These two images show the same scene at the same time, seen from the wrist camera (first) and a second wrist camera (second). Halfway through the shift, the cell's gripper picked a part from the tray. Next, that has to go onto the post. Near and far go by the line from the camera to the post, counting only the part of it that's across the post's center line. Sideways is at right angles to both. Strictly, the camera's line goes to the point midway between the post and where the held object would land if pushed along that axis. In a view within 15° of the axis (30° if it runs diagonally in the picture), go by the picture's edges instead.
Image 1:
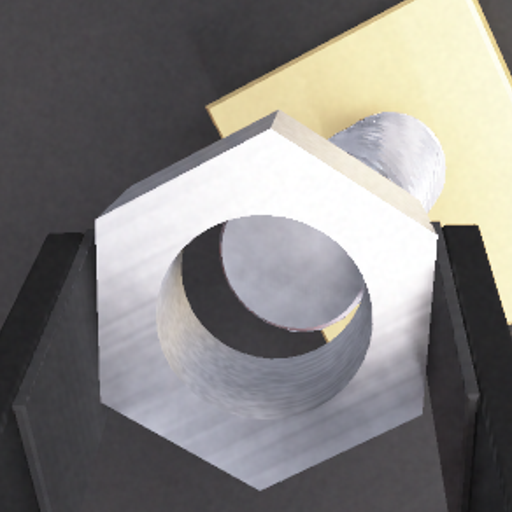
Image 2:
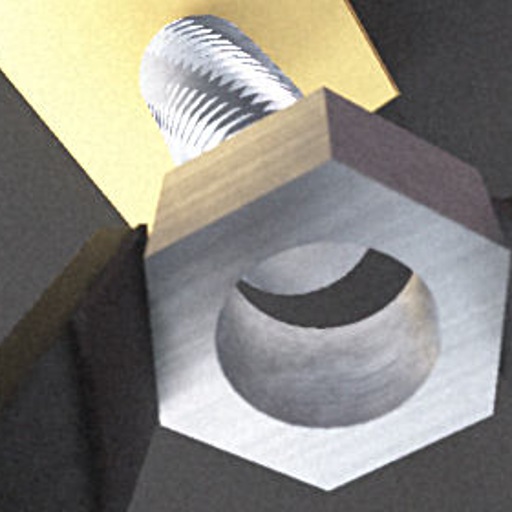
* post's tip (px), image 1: (292, 257)
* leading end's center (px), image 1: (273, 272)
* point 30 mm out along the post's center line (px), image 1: (192, 350)
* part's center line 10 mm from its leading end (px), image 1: (269, 299)
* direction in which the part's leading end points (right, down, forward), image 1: [-0.03, -0.30, 0.95]
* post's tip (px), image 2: (303, 222)
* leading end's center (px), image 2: (322, 248)
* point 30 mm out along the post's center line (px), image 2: (404, 365)
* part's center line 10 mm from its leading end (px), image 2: (326, 299)
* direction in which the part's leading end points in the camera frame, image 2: [-0.08, -0.49, 0.87]
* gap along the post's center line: 6.5 mm
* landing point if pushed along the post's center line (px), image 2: (304, 222)
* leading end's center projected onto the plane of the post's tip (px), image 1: (291, 256)

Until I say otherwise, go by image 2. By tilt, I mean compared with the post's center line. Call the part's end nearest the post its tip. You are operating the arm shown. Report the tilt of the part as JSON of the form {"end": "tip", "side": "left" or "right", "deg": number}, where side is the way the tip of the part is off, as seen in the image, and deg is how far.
{"end": "tip", "side": "right", "deg": 14.9}

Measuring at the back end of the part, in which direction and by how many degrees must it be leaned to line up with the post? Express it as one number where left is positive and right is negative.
-14.9°

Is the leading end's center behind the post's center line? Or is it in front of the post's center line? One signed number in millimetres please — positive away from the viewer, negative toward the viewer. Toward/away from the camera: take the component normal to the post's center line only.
0.2

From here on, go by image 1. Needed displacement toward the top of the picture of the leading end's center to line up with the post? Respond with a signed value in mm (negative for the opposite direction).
-0.1
